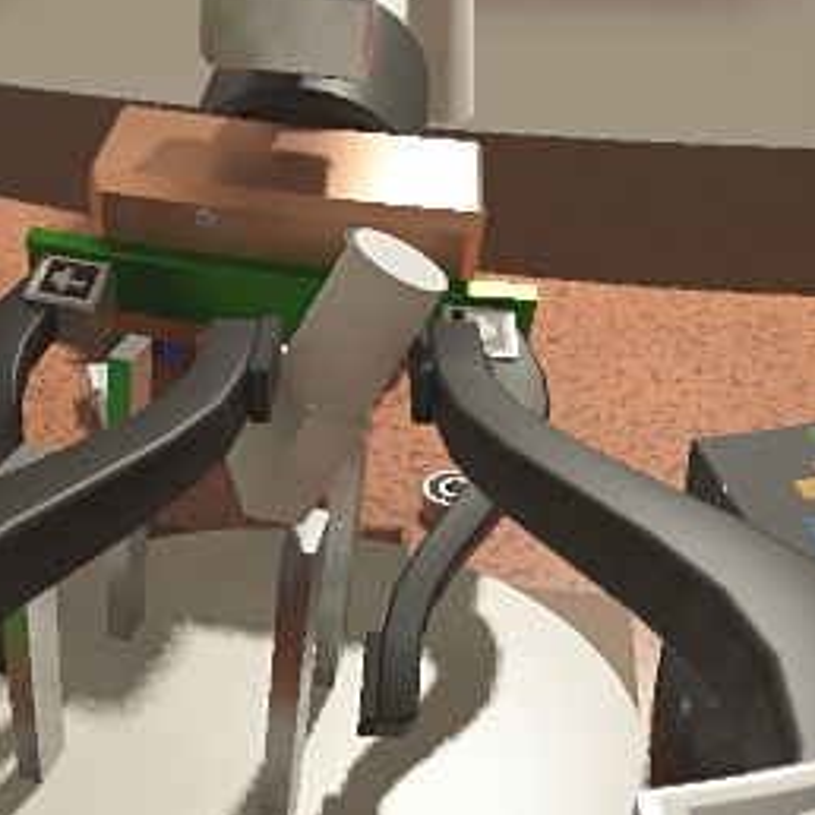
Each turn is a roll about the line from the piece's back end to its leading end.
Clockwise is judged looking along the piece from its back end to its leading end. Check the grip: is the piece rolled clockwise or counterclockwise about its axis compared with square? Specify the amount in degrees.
21 degrees counterclockwise
